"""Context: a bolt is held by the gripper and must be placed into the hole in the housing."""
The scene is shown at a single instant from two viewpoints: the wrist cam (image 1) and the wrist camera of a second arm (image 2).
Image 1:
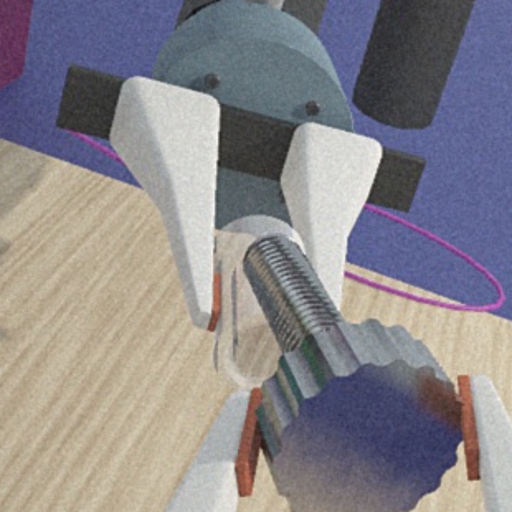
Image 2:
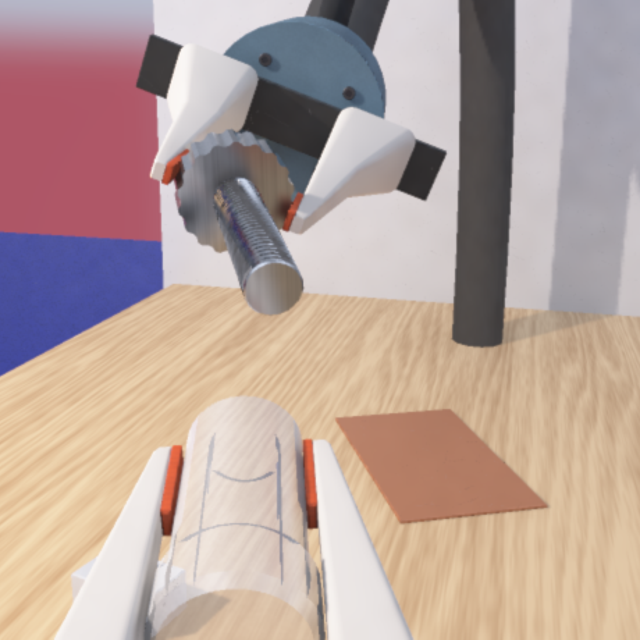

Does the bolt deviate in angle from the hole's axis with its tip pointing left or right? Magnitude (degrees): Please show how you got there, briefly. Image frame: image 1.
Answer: Tip at [272, 259]
50 mm back along its center line: [347, 398]
If it were straight, that would be at [288, 407]
The difference has a component of 59.9 px right
At about 6.72 px/mm, that's 59.9 / 6.72 = 8.9 mm
Its back end leans asin(8.9 / 50) = 10° that way, so its tip points left
=> left, 10°
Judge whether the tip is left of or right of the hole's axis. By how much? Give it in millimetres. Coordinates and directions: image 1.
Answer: right, 3.2 mm
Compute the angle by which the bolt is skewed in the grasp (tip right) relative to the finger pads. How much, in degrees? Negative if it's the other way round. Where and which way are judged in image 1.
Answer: -19
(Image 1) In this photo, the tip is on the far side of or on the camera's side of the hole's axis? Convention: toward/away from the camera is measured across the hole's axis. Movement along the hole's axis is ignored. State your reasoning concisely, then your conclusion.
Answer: Image 1: tip at [272, 259], hole at [264, 356]
Image 2: tip at [273, 289], hole at [245, 444]
Let g be the gap along the axis, d the offset away from image 1's camera, and s the offset to the right in image 1
s ≈ 3.2 mm
In image 1 it looks -18.6 mm out along the axis: 0.53 g + 0.85 d - 0.01 s = -18.6
In image 2 it looks 29.0 mm out along the axis: 0.56 g - 0.8 d + 0.21 s = 29.0
Solving: g = 10.2 mm, d = -28.2 mm
=> camera's side
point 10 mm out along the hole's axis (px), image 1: [267, 381]
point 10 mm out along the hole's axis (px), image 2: [246, 416]
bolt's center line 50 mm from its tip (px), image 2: [237, 201]
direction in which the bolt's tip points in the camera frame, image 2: [0.23, 0.44, -0.87]
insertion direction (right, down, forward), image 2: [0.06, 0.41, -0.91]
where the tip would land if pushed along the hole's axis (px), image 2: [274, 311]
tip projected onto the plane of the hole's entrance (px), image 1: [269, 237]
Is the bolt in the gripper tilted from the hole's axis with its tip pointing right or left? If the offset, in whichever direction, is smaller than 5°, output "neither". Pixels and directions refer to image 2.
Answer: right
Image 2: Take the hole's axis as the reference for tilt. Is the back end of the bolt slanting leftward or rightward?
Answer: It slants leftward.
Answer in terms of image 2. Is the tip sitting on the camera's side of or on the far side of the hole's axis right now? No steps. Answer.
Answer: camera's side
